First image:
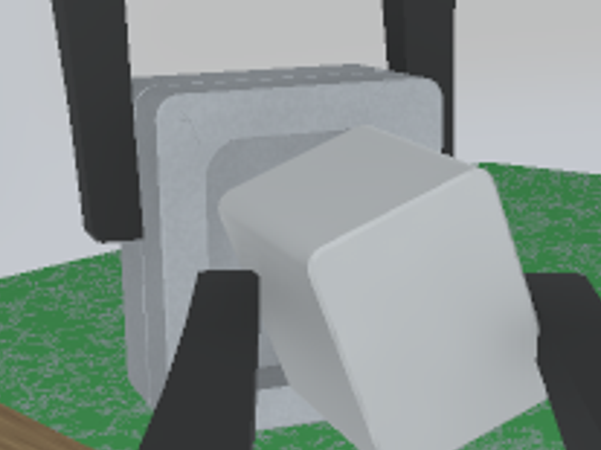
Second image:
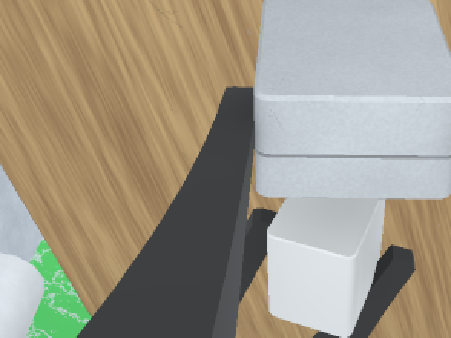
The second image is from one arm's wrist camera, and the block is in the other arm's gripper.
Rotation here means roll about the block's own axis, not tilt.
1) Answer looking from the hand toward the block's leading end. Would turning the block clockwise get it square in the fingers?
Yes
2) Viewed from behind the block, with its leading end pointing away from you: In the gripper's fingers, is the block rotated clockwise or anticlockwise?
Anticlockwise
